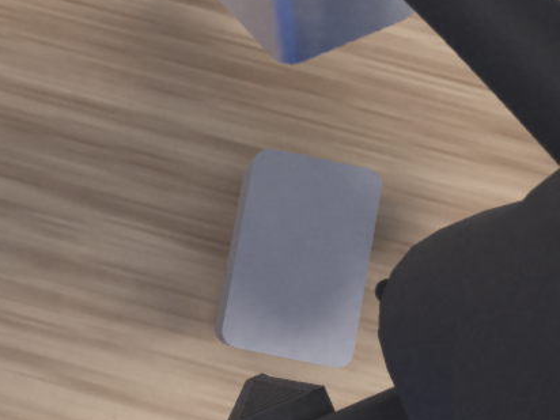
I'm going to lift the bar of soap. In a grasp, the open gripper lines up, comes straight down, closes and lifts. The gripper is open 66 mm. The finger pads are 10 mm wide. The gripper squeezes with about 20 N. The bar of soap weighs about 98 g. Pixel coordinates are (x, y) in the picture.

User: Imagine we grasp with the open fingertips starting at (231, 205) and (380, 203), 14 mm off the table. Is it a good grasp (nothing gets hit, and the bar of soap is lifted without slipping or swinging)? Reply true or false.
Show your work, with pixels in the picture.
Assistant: Way in: clear.
The fingers overlap it by 11 mm from their tips.
Width at the pads: 58 mm
Once gripped, the pads press on it about 10° from head-on.
Weight: about 98 g
Center of mass: (296, 258), 25 mm horizontally from the middle of where it's gripped
The pads can hold that.
Answer: true
